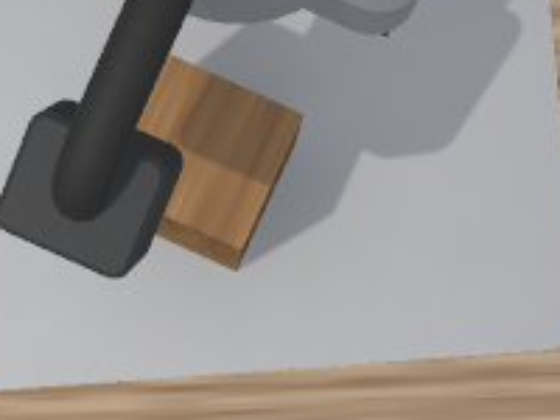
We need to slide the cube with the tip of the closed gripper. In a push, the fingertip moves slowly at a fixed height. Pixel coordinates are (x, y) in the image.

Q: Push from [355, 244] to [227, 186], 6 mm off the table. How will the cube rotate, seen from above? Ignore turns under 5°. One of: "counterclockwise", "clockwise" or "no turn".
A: no turn
